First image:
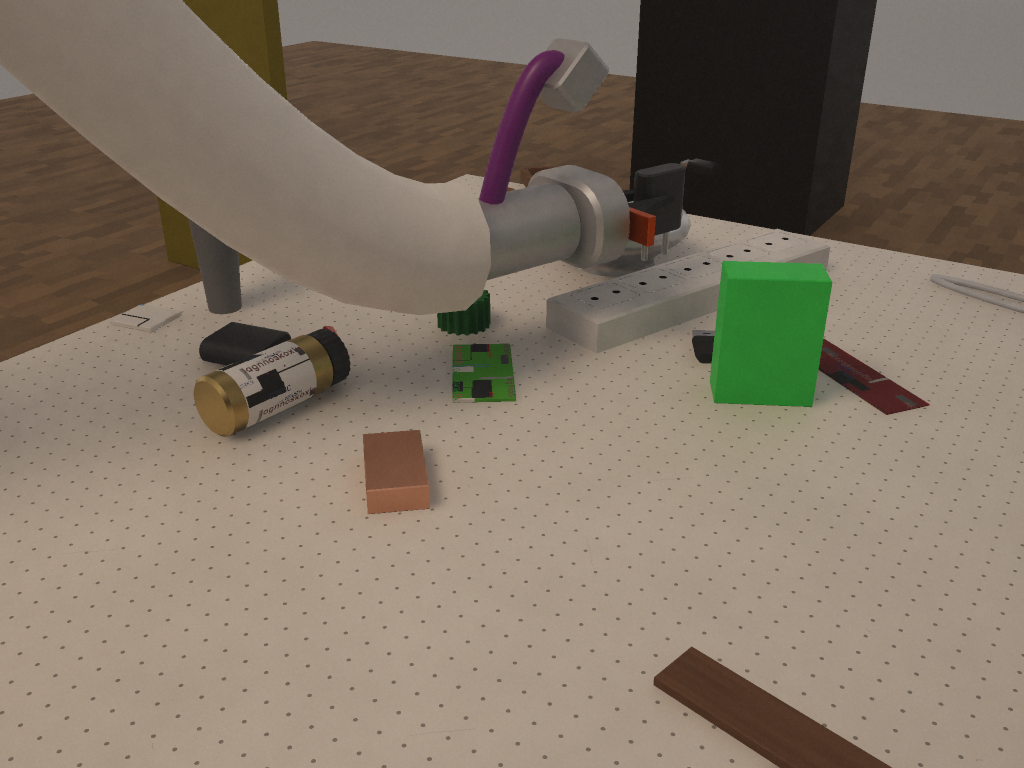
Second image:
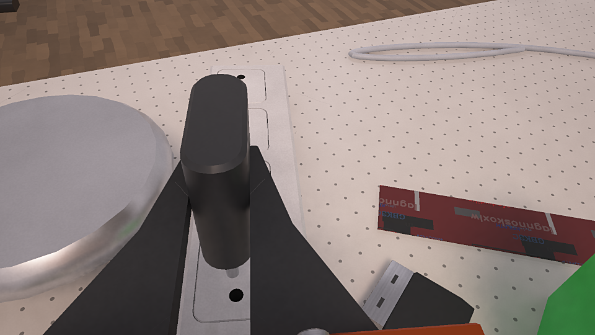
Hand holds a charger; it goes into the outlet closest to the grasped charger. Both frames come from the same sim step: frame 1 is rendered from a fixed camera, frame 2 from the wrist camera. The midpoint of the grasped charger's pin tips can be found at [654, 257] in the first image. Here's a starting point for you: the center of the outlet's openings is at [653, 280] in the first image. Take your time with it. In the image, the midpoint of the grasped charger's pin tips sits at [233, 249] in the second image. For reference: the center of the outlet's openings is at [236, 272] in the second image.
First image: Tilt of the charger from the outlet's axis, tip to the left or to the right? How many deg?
0°

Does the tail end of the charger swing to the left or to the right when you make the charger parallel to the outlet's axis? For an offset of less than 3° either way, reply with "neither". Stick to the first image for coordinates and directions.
neither

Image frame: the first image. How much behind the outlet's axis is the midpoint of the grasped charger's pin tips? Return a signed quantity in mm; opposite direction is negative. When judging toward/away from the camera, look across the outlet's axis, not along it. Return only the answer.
0
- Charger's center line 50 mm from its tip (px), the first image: [659, 183]
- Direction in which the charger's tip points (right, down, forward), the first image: [0.00, 0.89, 0.46]
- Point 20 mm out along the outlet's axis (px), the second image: [232, 242]
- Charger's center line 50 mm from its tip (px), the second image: [220, 143]
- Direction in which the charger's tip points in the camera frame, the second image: [-0.05, 0.71, 0.70]
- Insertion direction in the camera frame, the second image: [-0.04, 0.71, 0.70]
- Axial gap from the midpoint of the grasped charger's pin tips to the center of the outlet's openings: 17 mm
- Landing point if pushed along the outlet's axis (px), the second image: [236, 273]
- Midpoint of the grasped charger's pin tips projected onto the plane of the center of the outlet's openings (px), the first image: [652, 280]
